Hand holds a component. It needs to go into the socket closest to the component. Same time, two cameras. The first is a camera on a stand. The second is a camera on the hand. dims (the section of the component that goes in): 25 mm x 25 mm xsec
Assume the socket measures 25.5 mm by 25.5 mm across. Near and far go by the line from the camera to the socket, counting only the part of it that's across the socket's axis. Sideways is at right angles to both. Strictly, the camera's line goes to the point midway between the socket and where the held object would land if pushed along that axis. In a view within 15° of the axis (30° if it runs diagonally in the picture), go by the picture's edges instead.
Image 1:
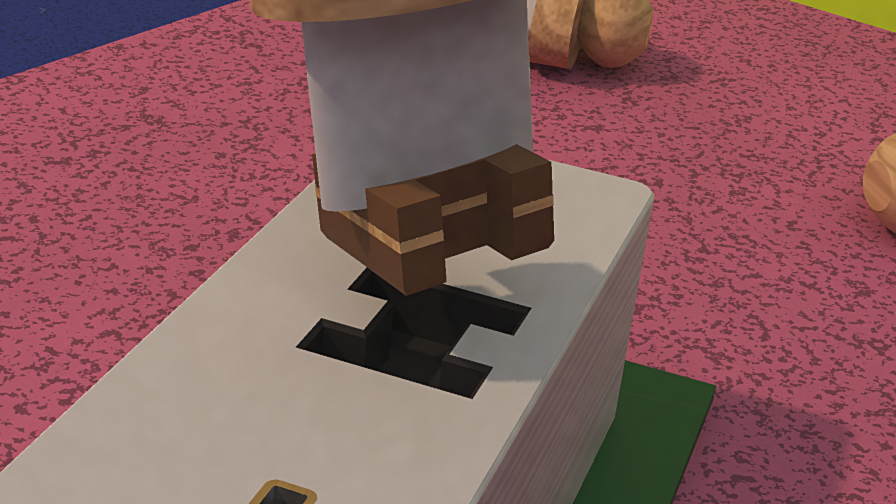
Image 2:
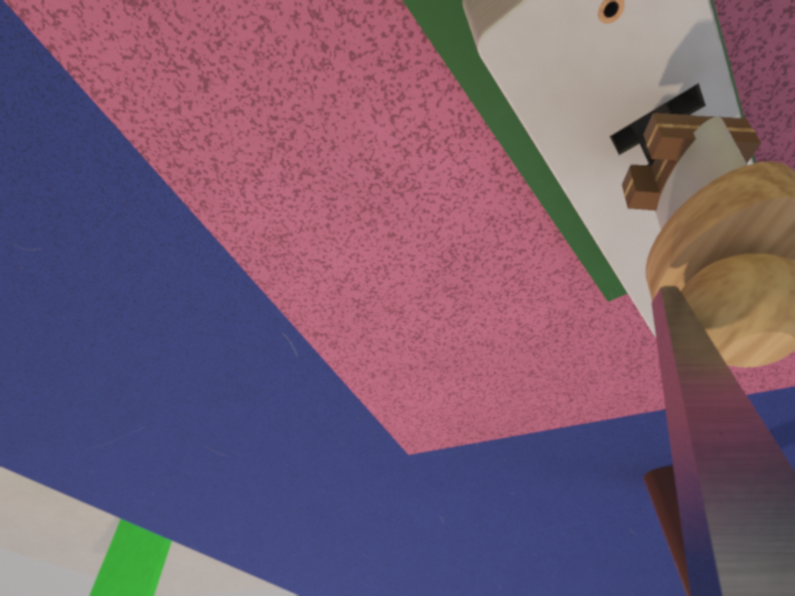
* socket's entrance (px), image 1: (417, 326)
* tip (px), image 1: (435, 242)
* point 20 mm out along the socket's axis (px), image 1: (429, 208)
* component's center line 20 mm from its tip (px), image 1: (426, 114)
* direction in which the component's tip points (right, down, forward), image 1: [0.06, 0.90, 0.43]
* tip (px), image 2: (677, 151)
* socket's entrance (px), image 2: (664, 142)
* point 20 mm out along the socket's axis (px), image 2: (691, 174)
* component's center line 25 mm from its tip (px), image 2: (699, 204)
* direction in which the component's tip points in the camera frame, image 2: [0.15, -0.78, 0.61]
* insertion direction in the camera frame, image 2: [0.01, -0.72, 0.70]
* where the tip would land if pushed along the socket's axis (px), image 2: (661, 132)
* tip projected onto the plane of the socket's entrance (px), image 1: (428, 314)
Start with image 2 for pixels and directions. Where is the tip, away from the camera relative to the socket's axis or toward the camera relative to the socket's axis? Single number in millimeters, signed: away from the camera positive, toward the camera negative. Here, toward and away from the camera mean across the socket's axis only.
-3.9
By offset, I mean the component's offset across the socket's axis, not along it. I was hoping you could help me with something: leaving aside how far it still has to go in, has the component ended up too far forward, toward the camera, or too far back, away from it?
forward
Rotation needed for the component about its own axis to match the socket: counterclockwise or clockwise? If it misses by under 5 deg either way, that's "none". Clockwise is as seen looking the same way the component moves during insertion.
counterclockwise
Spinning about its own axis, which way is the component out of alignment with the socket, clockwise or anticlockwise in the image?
It's out clockwise.
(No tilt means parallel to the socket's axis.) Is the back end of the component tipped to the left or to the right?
left
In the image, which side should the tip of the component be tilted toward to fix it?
Left
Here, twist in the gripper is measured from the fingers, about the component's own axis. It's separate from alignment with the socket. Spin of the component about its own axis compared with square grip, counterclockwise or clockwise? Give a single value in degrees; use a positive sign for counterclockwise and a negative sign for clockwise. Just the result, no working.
0
